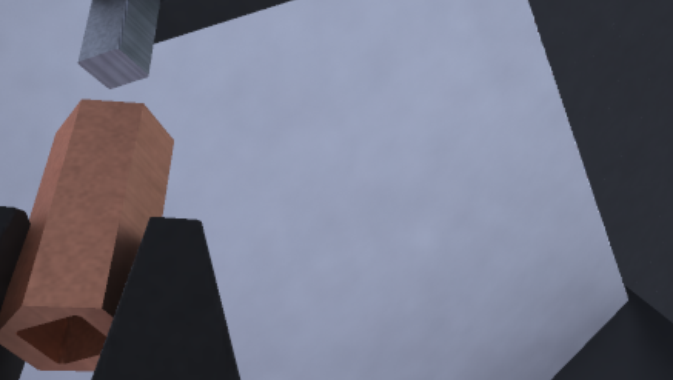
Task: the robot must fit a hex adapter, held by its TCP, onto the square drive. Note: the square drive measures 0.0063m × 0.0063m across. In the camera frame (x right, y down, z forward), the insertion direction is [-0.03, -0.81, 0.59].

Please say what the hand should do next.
Swing the hex adapter's tail end 2.3 degrees right and 10.7 degrees farther from the camera, pivoting on its leading end. Roll it 3.4 degrees counterclockwise, as seen from its tail end. Shift the hex adapter 1.6 mm left and 2.8 mm farther from the camera. Then push it straight on.

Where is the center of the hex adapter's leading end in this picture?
[116, 134]

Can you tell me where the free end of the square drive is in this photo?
[113, 69]

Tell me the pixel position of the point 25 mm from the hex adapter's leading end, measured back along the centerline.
[69, 335]

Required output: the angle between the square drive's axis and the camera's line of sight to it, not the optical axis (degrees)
53.9 degrees

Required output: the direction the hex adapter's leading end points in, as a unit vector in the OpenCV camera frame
[-0.05, -0.68, 0.73]

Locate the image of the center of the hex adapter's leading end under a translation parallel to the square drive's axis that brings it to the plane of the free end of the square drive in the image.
[129, 58]
